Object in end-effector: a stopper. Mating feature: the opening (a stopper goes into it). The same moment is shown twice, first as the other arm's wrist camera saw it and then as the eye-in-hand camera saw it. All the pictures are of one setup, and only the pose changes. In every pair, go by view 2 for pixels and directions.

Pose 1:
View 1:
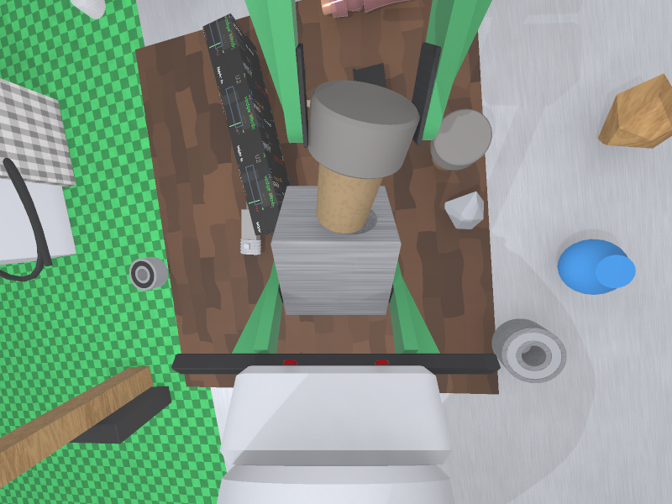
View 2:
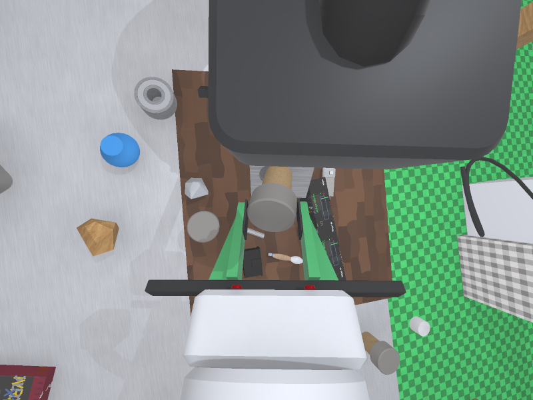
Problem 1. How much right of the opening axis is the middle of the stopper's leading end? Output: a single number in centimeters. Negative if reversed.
+0.4
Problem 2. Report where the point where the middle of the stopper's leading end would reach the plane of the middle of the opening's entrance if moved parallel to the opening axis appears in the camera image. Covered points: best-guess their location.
x=278, y=172

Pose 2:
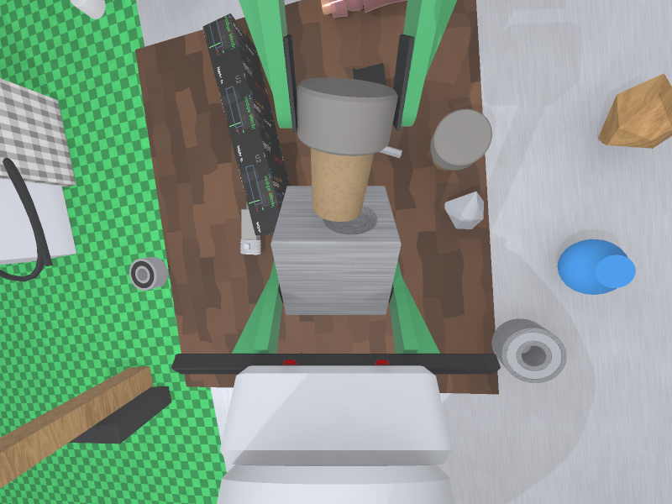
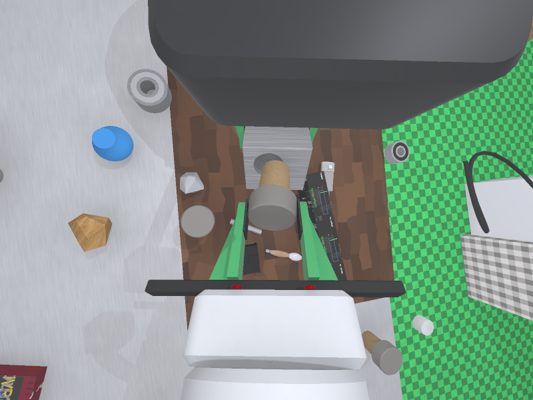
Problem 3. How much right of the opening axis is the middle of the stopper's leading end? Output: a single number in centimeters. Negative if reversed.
+0.5
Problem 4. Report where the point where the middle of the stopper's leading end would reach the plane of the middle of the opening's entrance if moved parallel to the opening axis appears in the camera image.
x=275, y=166

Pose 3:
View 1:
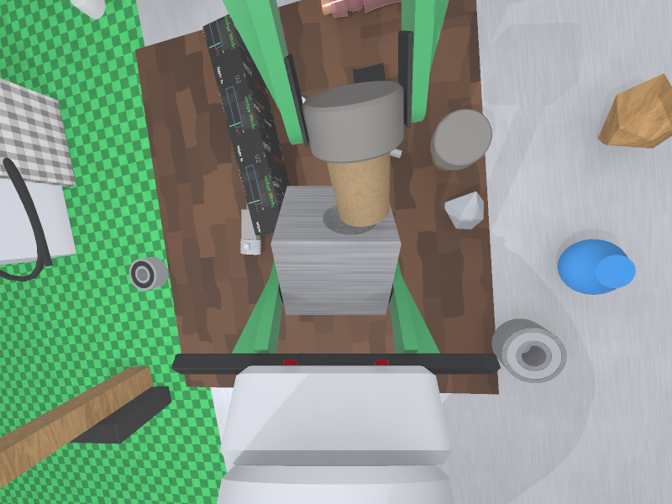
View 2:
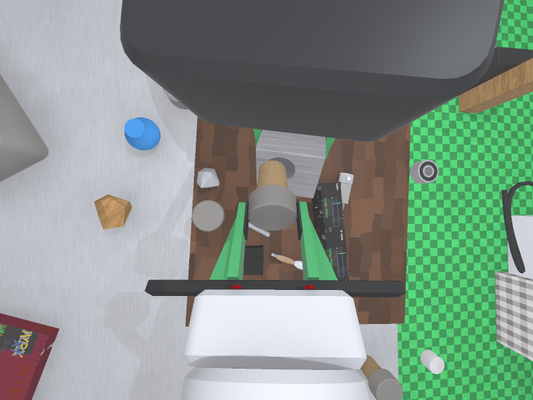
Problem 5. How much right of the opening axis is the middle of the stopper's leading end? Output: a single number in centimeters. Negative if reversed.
-0.6
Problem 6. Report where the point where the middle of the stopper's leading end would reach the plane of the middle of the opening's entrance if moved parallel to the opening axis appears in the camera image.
x=272, y=167

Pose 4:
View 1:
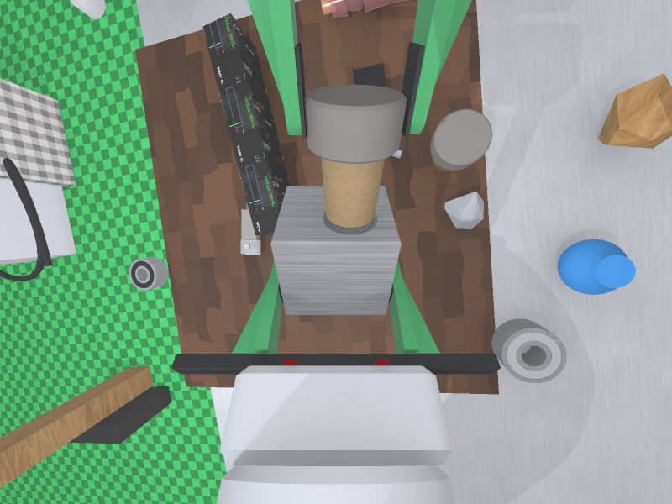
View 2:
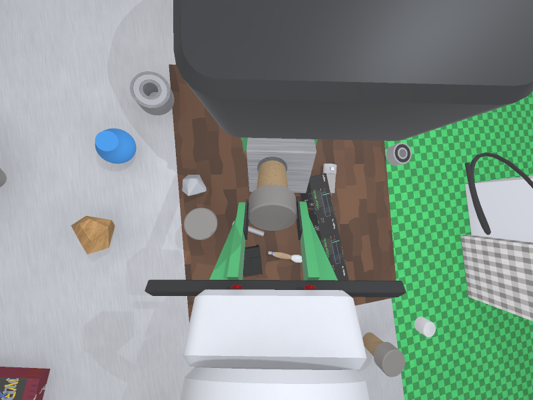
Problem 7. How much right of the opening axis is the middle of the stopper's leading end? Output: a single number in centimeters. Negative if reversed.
0.0
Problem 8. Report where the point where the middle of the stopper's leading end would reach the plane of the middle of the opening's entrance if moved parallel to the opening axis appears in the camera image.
x=272, y=168

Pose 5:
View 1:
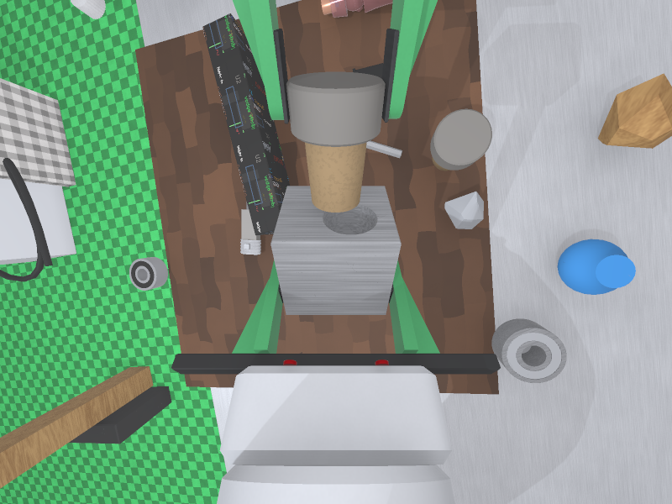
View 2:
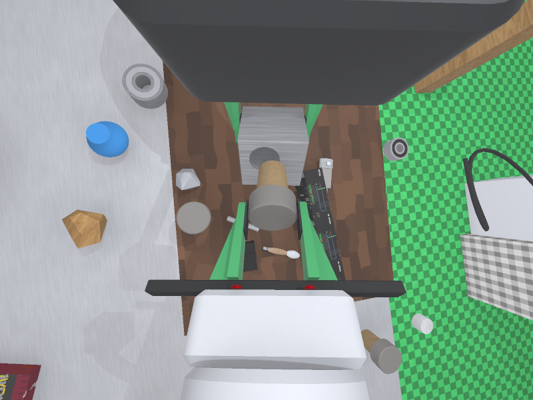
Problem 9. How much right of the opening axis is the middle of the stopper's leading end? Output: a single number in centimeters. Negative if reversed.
+0.6
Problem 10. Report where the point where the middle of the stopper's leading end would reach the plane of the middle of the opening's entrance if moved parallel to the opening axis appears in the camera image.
x=272, y=165
